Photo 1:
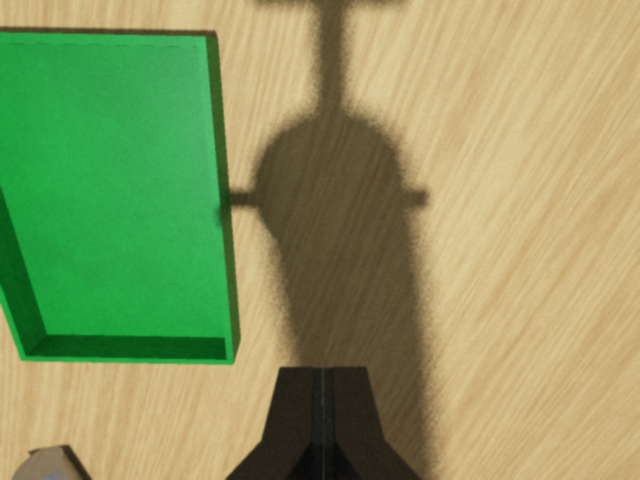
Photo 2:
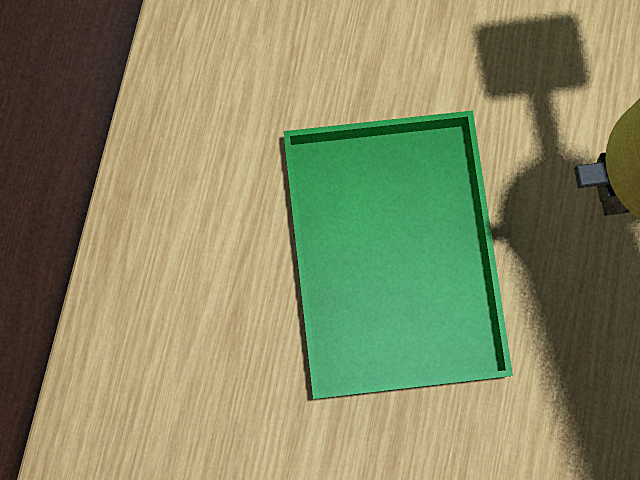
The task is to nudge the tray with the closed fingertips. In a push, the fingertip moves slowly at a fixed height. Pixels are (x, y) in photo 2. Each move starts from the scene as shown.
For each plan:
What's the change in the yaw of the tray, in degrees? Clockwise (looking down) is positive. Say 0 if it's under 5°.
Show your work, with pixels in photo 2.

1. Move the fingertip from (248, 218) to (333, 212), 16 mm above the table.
Center of mass: (393, 254)
Looking along the push, its line passes 31 mm left of the center of mass.
Pushing on the left turns it clockwise.
Answer: 11

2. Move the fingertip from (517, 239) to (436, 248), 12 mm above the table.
Center of mass: (393, 254)
The line of the push goes through the center of mass.
That leaves almost no lever to turn it.
Answer: 0

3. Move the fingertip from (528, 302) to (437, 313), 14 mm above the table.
Center of mass: (393, 254)
Looking along the push, its line passes 43 mm left of the center of mass.
Pushing on the left turns it clockwise.
Answer: 20

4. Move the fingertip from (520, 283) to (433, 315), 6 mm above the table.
Center of mass: (393, 254)
Looking along the push, its line passes 48 mm left of the center of mass.
Pushing on the left turns it clockwise.
Answer: 24

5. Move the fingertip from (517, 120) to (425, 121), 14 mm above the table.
Center of mass: (393, 254)
Looking along the push, its line passes 92 mm right of the center of mass.
Pushing on the right turns it counterclockwise.
Answer: -18

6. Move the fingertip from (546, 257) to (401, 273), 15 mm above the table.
Center of mass: (393, 254)
Looking along the push, its line passes 15 mm left of the center of mass.
Pushing on the left turns it clockwise.
Answer: 10
